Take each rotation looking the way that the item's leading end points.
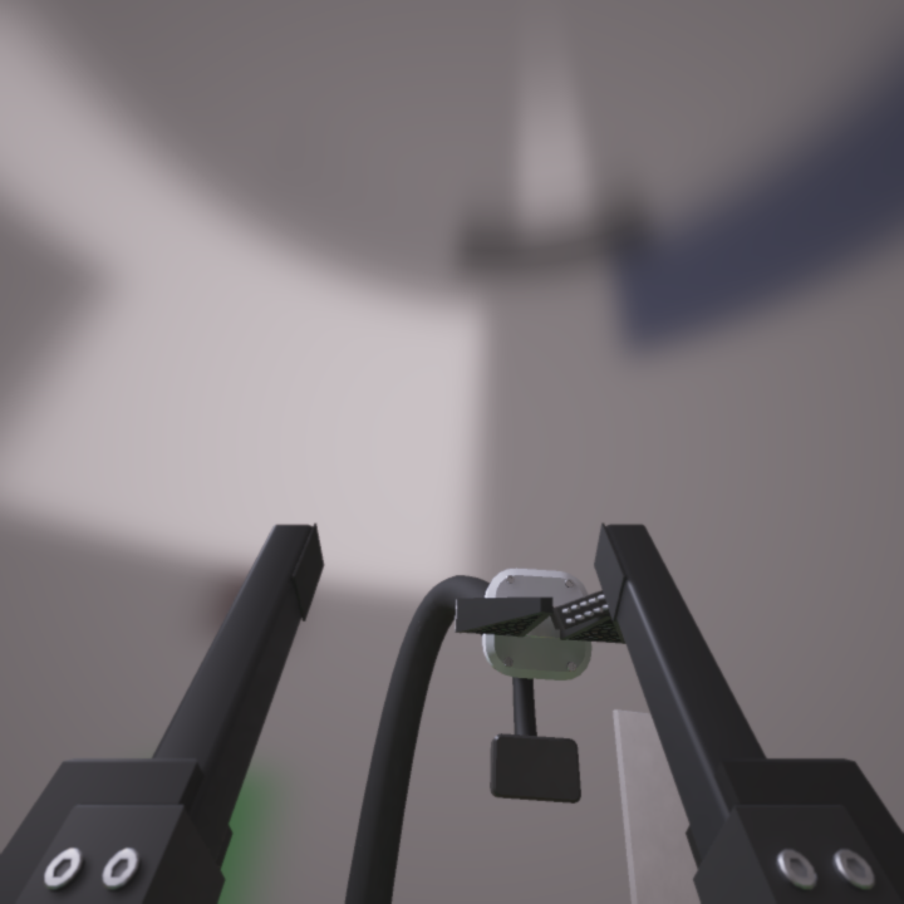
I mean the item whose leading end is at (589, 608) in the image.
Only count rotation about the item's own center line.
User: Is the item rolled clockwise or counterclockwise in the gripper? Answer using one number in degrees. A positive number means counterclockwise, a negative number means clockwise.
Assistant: -23
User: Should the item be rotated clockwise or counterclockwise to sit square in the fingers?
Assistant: counterclockwise
